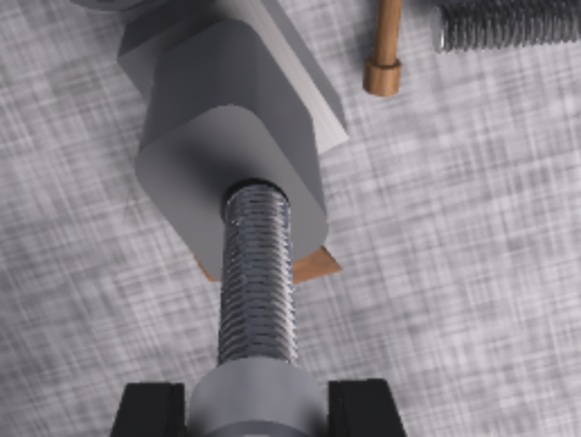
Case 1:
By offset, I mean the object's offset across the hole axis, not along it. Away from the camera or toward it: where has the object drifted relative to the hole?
Toward it
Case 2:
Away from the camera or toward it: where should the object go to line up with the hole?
Away from it
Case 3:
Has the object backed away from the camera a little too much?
No
